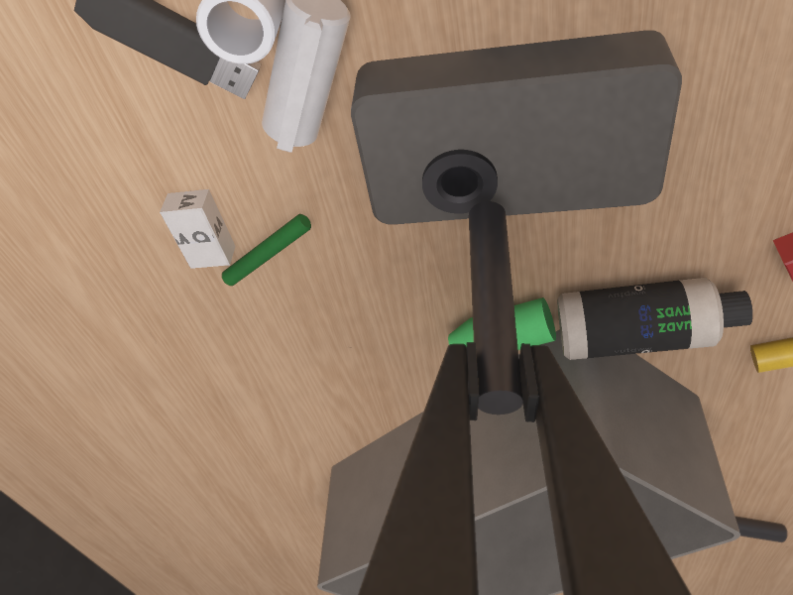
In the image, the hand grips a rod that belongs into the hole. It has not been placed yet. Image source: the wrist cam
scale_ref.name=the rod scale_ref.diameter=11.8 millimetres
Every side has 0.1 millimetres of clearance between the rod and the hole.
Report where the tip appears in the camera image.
[487, 215]

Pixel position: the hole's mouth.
[459, 185]

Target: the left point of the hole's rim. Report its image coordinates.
[440, 186]

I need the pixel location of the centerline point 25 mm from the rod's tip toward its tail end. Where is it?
[490, 273]

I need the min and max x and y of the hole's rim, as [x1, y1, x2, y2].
[440, 169, 478, 199]

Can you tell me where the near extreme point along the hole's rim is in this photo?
[458, 169]

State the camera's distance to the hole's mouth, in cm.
21.9 cm

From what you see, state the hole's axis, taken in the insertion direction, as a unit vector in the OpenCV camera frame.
[0.05, -0.74, 0.67]

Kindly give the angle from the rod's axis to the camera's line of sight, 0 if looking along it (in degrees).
43

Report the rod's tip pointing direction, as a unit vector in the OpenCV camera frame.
[0.04, -0.77, 0.64]

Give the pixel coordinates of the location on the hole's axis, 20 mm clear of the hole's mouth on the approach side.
[460, 227]

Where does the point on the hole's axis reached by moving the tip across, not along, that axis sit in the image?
[460, 199]

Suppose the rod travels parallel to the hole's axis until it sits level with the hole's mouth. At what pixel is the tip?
[486, 201]

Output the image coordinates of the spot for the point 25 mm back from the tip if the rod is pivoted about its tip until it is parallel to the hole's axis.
[490, 271]

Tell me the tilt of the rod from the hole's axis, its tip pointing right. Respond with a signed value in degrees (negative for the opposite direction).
0

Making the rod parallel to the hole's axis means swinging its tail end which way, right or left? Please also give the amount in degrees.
0°

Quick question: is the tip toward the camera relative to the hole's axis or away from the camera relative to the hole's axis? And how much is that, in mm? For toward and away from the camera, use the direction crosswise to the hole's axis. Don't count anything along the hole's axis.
7 mm away

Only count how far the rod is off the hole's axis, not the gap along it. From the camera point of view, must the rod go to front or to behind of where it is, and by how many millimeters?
To front, 7 mm

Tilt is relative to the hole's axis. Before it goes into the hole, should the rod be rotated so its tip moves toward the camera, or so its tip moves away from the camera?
It should be rotated so its tip moves away from the camera.

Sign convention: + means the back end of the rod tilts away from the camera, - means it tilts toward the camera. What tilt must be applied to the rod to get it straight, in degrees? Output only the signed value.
-2

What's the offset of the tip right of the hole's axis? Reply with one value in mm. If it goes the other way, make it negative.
8

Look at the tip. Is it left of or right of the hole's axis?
right
